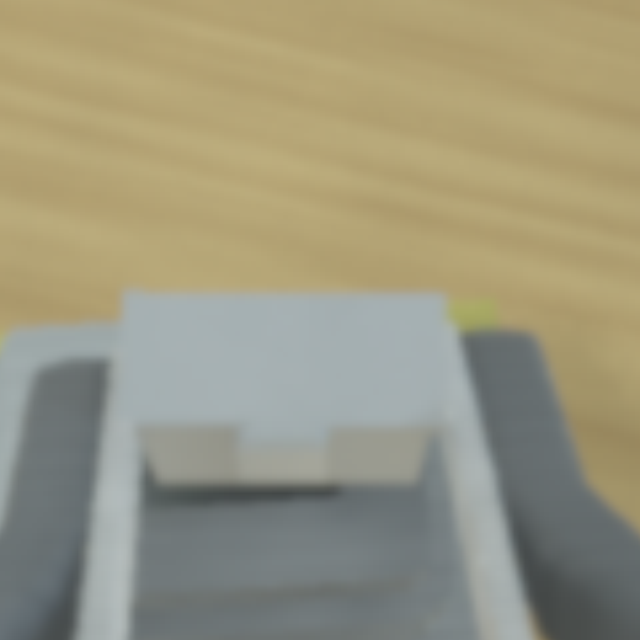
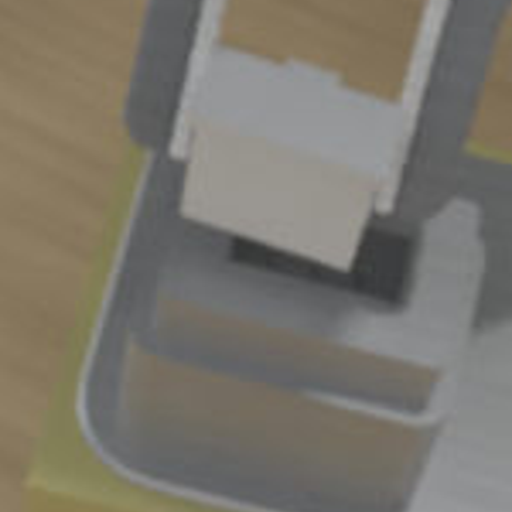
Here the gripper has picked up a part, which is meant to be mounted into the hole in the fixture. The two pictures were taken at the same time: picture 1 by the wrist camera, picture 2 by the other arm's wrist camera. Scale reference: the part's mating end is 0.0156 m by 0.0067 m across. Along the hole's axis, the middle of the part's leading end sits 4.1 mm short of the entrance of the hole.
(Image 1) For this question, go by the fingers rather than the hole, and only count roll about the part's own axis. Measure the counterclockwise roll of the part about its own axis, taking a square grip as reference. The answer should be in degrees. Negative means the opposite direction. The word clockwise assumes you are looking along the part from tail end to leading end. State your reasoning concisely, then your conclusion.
Across its leading end, its midline runs from (159, 429) to (415, 430)
Square in the fingers, that would run from (159, 438) to (415, 421)
So it's rolled about 4° clockwise
Answer: -4
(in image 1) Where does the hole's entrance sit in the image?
(212, 450)
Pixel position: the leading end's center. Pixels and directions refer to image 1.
(287, 430)
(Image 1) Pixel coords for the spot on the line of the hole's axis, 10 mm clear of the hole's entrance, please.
(203, 415)
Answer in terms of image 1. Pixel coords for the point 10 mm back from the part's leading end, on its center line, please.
(284, 390)
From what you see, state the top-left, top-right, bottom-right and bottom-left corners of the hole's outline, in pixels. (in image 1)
(84, 404), (334, 387), (342, 496), (88, 512)
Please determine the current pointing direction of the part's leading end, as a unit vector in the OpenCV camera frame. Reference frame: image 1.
[0.14, 0.38, 0.92]
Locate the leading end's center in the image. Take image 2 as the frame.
(275, 213)
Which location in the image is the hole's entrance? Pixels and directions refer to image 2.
(321, 249)
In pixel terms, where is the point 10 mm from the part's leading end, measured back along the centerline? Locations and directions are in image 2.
(288, 154)
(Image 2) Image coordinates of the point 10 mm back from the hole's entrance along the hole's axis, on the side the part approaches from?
(337, 192)
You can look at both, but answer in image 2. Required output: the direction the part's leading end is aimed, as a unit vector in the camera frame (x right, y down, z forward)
[-0.10, 0.38, 0.92]
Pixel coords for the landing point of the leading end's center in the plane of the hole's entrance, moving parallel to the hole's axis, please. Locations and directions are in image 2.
(269, 236)
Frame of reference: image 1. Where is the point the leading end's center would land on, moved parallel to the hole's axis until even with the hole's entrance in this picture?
(288, 444)
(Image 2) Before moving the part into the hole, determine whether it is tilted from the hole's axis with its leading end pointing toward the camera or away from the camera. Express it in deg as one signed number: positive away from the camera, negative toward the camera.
1
